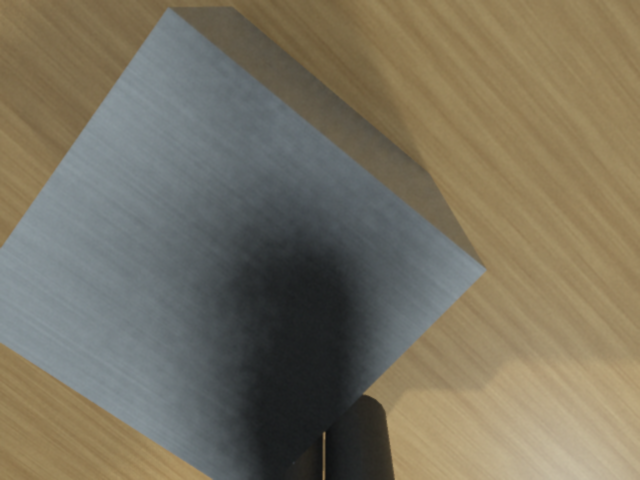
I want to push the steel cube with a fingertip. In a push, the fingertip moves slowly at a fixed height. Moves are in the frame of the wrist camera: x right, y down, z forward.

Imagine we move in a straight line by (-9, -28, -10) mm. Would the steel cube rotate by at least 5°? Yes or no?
Yes

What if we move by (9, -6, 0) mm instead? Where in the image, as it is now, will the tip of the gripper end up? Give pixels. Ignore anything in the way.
(372, 409)

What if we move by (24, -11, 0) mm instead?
(459, 383)

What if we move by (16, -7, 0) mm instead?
(409, 406)
